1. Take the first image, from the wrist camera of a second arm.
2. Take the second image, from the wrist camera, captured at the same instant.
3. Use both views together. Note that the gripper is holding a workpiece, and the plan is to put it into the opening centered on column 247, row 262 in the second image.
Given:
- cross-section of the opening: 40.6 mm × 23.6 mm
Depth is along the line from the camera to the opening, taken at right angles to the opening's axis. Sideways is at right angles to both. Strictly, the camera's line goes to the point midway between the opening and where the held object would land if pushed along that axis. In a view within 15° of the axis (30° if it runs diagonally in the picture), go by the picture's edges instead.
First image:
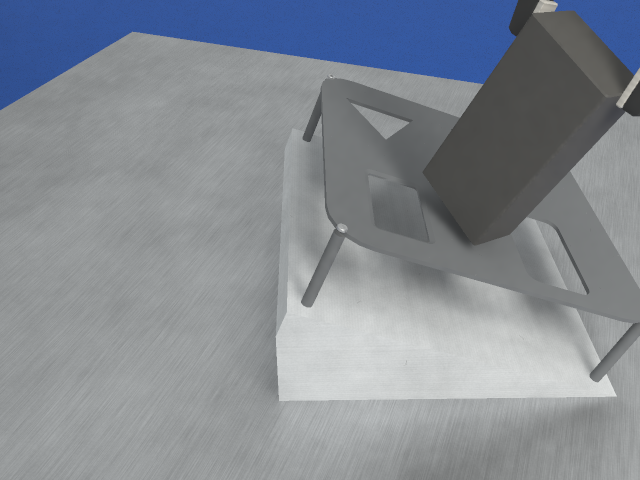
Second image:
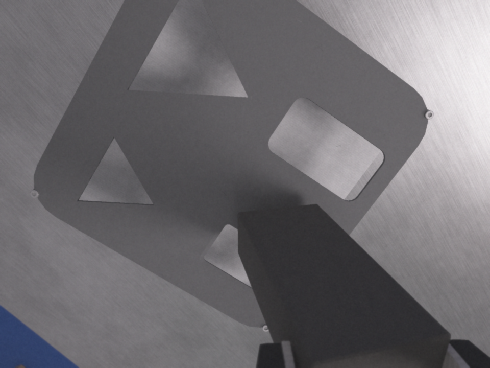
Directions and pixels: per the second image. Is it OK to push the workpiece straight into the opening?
No. Swing the workpiece's tail end 11 degrees left and 10 degrees towards the camera, pivoting on its tip. Roll it 35 degrees clockwise, as seen from its tail end. Shift the workpiece 17 mm left and 20 mm away from the camera. Then guide it straight in.
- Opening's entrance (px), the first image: [398, 204]
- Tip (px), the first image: [465, 203]
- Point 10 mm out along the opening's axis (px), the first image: [408, 185]
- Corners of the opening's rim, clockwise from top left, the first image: [368, 170], [418, 186], [431, 241], [376, 225]
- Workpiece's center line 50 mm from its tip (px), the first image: [534, 118]
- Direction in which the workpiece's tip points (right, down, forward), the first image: [-0.34, 0.57, 0.75]
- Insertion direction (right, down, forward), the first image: [-0.34, 0.76, 0.56]
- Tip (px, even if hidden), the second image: [277, 228]
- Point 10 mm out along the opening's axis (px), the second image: [248, 271]
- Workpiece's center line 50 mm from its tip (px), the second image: [324, 298]
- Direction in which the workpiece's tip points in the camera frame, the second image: [-0.23, -0.36, 0.90]
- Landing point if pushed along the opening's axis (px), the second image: [275, 221]
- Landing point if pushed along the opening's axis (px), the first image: [455, 221]
